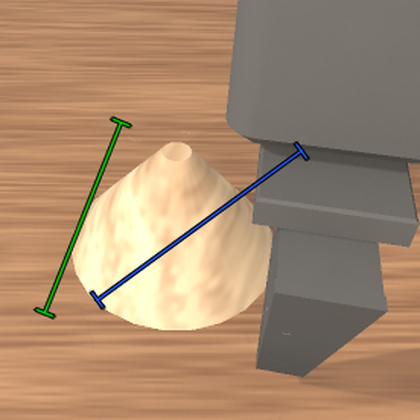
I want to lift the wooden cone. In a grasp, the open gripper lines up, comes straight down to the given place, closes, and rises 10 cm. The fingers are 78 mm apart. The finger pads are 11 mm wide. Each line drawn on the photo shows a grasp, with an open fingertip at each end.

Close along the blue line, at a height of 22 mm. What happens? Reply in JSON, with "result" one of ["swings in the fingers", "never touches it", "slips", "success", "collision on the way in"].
{"result": "slips"}
